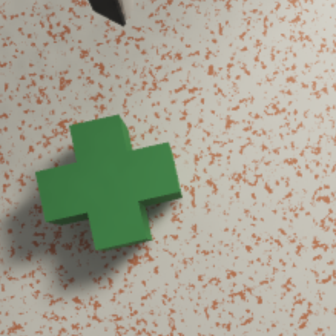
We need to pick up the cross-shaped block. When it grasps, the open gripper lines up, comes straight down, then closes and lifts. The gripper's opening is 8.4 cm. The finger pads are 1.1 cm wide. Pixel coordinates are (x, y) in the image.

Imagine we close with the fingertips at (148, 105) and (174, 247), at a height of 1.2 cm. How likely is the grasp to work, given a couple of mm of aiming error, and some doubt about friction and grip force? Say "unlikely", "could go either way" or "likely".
likely
